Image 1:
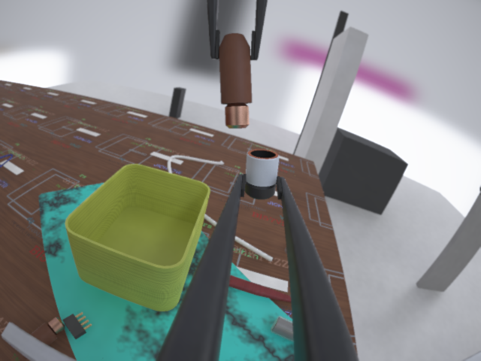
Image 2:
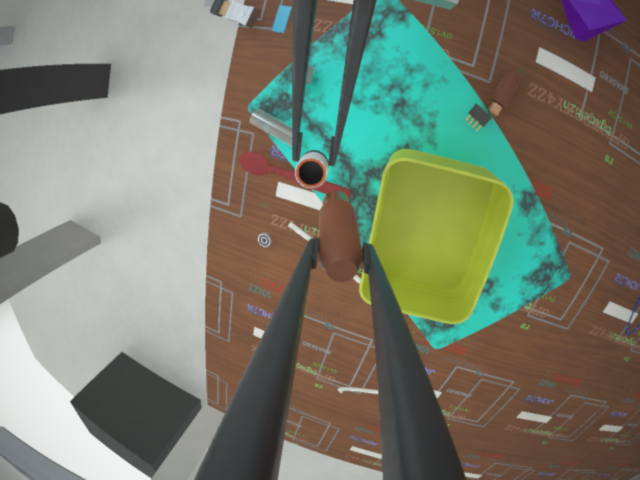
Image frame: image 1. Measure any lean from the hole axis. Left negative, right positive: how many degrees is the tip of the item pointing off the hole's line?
5°
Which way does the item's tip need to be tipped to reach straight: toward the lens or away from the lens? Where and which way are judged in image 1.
Away from the lens, by 10°.
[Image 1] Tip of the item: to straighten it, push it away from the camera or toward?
Away
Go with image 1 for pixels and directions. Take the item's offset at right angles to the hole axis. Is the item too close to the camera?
No.
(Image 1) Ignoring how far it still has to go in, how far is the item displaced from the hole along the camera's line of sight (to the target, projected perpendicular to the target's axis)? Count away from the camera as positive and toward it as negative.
+10.0 mm
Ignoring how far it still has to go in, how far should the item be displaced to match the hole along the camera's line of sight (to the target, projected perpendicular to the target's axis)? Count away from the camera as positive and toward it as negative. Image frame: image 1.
-10.0 mm
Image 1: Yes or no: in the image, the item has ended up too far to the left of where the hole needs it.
Yes
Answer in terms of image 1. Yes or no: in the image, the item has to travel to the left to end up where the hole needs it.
No
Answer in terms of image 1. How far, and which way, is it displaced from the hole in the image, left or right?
14.8 mm left
